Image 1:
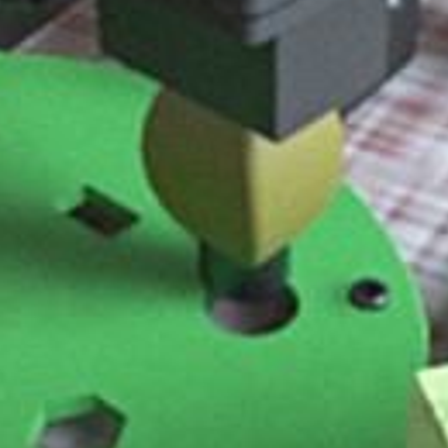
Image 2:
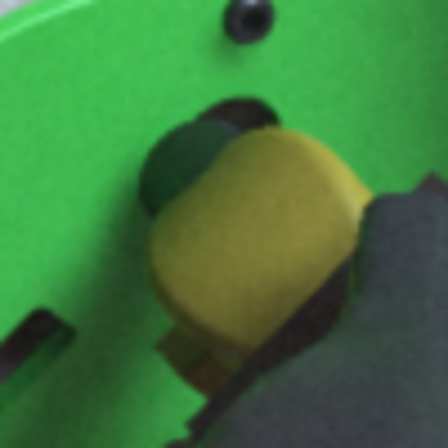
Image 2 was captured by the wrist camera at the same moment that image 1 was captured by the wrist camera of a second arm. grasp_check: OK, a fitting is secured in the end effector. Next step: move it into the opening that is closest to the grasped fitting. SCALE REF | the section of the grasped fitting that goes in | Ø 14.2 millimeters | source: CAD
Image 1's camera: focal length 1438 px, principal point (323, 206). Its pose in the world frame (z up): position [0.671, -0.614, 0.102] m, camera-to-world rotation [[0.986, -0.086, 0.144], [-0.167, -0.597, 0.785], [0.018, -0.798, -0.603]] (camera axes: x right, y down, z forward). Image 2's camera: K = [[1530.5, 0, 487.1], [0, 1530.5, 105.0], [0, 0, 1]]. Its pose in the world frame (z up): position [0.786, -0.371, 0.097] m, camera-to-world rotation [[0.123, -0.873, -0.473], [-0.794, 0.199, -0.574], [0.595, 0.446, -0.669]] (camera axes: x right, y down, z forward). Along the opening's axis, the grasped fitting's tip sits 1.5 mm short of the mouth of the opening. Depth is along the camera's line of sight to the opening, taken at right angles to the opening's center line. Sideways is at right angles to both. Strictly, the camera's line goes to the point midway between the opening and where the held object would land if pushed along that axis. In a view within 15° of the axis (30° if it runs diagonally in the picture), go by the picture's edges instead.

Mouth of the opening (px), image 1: (252, 304)
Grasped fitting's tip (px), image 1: (244, 273)
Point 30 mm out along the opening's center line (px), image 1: (249, 140)
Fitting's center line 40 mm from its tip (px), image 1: (240, 47)
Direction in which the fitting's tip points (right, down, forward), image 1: [-0.02, 0.80, 0.60]
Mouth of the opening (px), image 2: (229, 150)
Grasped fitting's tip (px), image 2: (191, 169)
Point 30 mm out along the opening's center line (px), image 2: (364, 281)
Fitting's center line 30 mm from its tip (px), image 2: (326, 306)
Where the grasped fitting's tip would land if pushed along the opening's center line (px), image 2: (185, 163)
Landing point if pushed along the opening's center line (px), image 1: (244, 280)
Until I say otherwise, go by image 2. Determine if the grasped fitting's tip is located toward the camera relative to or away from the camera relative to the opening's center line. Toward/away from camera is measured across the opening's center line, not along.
Toward
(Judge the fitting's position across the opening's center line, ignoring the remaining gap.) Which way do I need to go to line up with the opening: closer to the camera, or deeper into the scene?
Deeper into the scene.
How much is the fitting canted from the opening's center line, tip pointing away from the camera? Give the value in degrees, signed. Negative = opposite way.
0.0
